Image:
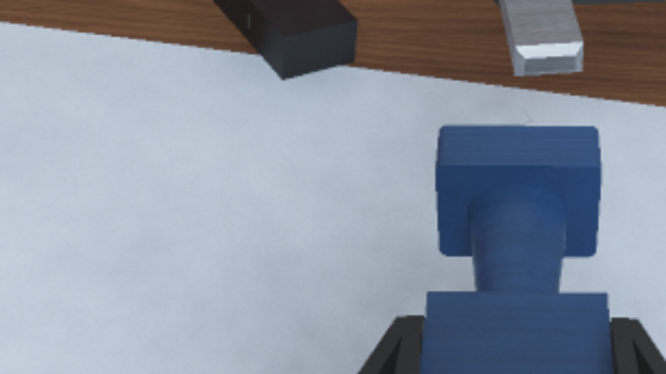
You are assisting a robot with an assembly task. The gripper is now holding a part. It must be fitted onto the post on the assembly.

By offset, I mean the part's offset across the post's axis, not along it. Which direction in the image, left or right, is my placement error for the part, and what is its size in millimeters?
Left, 7.9 mm
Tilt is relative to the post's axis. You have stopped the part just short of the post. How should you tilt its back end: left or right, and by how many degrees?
Right, 7°
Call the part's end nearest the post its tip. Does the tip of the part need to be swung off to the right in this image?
No.
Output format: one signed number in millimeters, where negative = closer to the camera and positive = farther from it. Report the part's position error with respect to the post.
-4.6
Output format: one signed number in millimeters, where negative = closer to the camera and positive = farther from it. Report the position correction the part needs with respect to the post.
4.6
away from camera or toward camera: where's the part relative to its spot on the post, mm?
toward camera, 4.6 mm
